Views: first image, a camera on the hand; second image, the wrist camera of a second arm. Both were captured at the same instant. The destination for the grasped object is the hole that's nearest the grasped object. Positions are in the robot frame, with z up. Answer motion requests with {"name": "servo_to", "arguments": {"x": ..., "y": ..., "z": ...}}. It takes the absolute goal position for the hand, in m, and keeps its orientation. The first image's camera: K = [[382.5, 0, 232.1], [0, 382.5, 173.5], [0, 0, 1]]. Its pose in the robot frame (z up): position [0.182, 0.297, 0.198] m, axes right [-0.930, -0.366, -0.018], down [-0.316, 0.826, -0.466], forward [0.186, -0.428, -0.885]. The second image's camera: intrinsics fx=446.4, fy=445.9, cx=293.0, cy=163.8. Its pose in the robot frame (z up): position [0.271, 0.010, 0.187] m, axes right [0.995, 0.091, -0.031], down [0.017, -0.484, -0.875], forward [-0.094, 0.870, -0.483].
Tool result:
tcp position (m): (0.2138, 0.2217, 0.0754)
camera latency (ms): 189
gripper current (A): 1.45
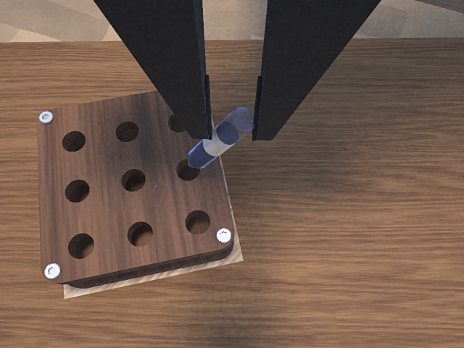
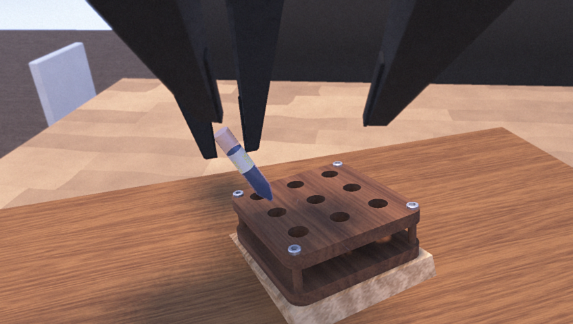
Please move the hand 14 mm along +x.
{"name": "servo_to", "arguments": {"x": 0.2278, "y": 0.2217, "z": 0.0754}}
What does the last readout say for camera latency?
189 ms
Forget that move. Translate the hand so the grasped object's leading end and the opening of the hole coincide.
{"name": "servo_to", "arguments": {"x": 0.2165, "y": 0.2210, "z": 0.0675}}
